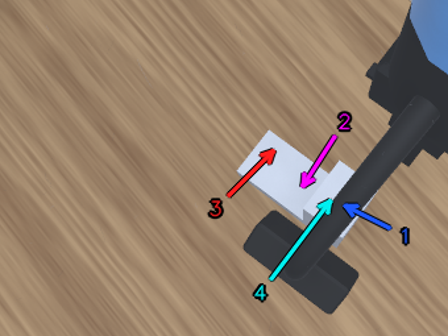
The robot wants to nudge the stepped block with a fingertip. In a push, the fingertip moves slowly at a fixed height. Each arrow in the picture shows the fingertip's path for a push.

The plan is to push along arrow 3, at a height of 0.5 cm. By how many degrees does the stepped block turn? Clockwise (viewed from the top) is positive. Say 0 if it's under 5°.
35
